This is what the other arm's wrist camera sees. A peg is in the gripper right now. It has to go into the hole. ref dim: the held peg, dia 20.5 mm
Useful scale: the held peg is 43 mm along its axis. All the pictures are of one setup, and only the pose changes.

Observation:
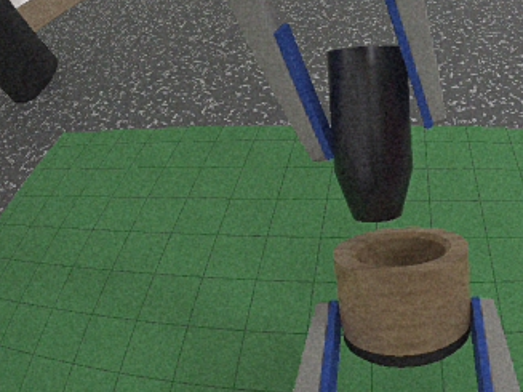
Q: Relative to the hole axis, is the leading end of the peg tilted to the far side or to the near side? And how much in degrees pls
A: 0°
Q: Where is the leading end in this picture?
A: x=377, y=215
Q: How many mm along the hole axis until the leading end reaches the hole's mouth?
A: 6.9 mm

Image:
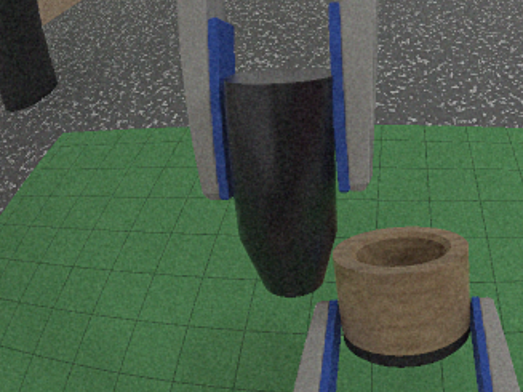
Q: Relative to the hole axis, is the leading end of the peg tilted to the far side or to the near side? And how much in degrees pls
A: far side, 10°
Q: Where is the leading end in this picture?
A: x=293, y=279
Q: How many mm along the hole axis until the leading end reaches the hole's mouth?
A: 1.3 mm

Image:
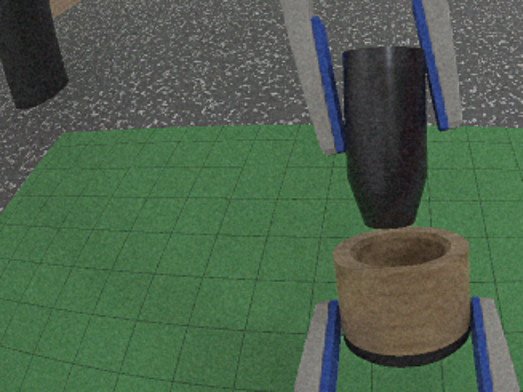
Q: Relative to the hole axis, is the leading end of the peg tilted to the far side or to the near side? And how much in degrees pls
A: near side, 2°
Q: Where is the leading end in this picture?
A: x=389, y=222
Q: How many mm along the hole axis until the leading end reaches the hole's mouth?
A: 6.0 mm

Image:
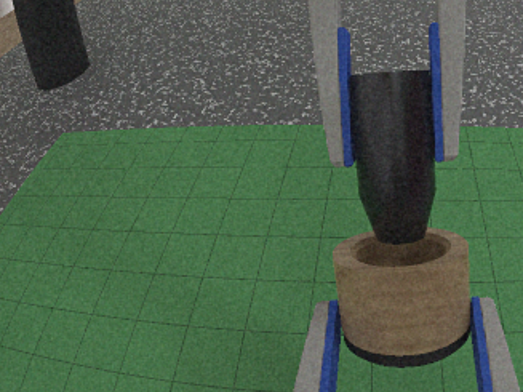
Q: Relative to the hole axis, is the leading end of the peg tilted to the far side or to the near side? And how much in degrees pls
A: 0°
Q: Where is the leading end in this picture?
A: x=400, y=236
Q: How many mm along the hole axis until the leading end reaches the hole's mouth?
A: 0.6 mm

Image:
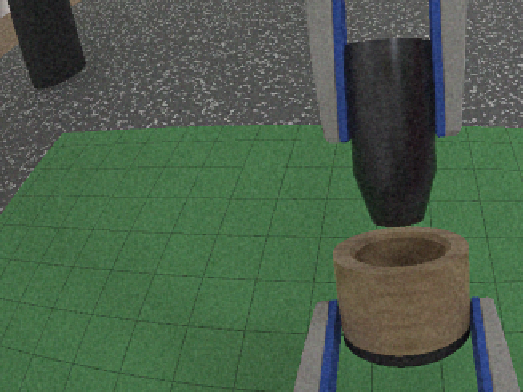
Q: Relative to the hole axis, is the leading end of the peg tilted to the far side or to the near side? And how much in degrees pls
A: 0°
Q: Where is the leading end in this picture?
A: x=398, y=219
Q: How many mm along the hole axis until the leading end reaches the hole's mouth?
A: 7.5 mm

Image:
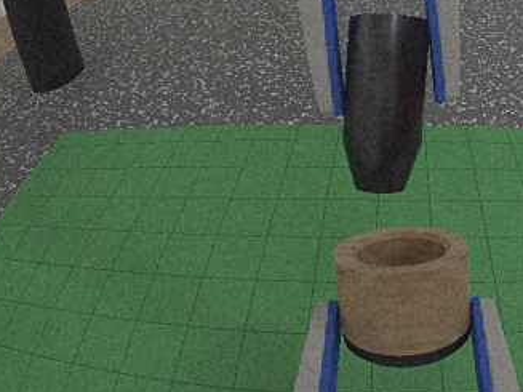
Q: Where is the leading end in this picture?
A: x=379, y=187
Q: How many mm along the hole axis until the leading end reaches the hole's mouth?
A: 14.4 mm

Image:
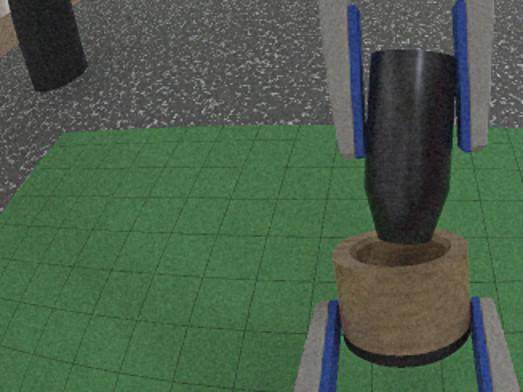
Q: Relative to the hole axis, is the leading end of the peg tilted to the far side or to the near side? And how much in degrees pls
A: near side, 5°
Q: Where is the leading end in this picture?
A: x=404, y=237
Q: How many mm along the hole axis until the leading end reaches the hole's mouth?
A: 4.2 mm

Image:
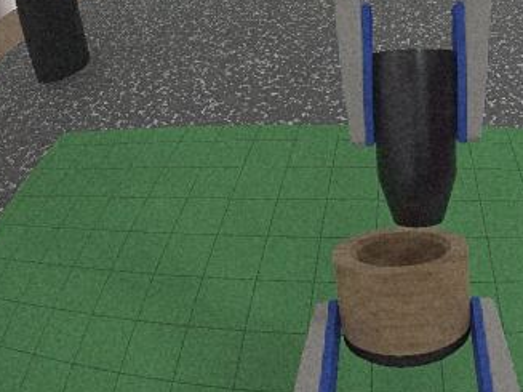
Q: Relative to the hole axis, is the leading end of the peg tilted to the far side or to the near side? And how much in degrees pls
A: 0°
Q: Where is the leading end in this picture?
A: x=418, y=220
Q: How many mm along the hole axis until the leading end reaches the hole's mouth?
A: 5.4 mm
